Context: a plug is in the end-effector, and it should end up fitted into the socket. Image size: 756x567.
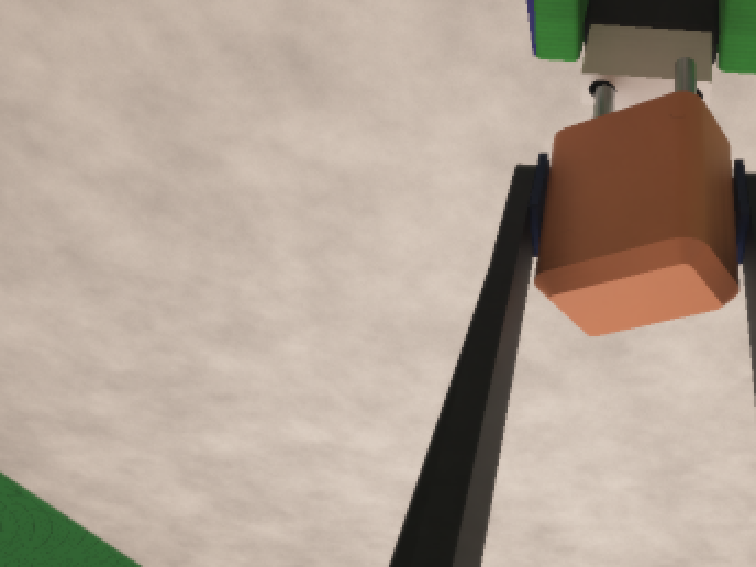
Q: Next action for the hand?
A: Swing the plug's tail end 3° left, pivoting on its leading end. Twist it 28° clockwise, as seen from its tail end. Shift the plug 0.6 mm right and 5.1 mm farther from the camera. Then slide it straight in.
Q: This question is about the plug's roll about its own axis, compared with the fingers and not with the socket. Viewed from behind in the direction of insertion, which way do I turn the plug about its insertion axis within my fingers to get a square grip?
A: Clockwise
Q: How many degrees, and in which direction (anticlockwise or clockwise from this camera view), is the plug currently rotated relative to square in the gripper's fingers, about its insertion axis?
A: 27°, anticlockwise
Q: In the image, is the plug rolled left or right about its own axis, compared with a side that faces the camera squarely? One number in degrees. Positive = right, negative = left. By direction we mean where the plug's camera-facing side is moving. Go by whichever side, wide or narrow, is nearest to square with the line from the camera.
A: -28
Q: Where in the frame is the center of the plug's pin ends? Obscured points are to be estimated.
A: (644, 77)
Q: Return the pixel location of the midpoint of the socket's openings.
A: (645, 93)
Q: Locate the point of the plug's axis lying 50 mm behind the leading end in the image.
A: (636, 280)
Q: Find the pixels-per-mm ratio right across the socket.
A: 4.6
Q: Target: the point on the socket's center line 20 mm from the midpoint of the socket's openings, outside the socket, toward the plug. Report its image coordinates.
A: (638, 161)
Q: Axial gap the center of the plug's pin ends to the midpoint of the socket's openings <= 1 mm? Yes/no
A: yes
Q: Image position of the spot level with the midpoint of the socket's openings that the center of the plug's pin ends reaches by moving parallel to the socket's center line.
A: (644, 75)
